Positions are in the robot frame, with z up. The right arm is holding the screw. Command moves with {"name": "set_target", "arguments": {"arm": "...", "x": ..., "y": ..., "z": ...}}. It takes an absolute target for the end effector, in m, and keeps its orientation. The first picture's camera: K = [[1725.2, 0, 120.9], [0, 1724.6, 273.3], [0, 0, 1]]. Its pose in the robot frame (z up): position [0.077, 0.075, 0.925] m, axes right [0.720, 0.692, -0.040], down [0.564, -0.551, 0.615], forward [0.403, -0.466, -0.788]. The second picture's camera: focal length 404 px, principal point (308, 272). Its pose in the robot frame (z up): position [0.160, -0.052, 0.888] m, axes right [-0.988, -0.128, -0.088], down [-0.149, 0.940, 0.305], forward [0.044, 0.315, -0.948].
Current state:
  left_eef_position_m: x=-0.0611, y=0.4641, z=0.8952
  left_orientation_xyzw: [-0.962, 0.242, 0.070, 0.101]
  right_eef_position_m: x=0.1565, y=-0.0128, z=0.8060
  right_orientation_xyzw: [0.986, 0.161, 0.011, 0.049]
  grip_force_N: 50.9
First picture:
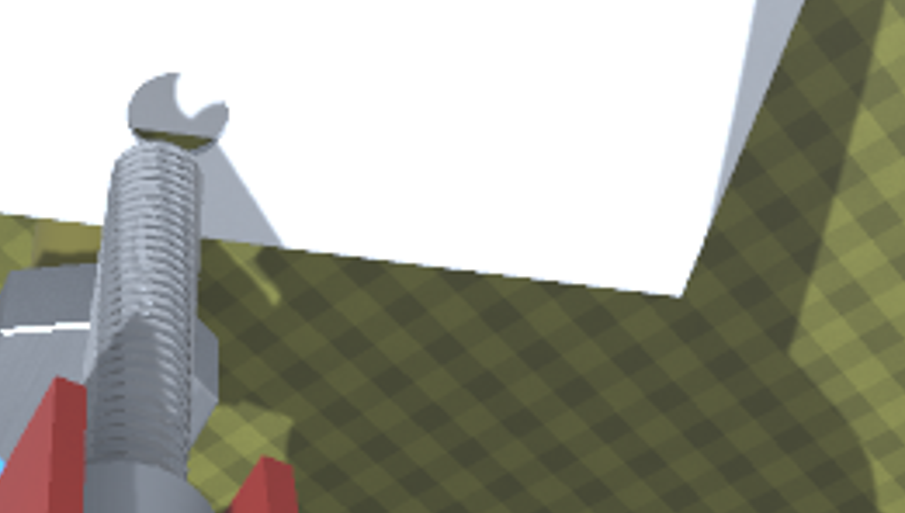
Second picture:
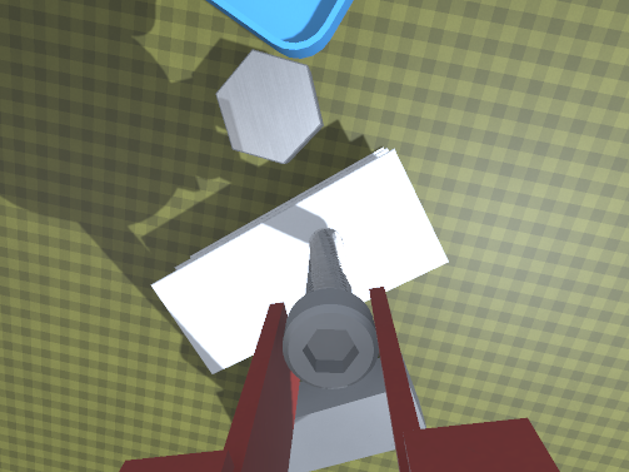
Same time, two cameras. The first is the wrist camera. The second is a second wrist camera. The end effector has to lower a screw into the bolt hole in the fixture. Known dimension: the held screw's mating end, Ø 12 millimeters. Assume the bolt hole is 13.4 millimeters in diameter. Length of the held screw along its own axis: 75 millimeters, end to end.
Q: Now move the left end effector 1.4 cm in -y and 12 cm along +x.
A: {"name": "set_target", "arguments": {"arm": "left", "x": 0.0589, "y": 0.4501, "z": 0.8952}}
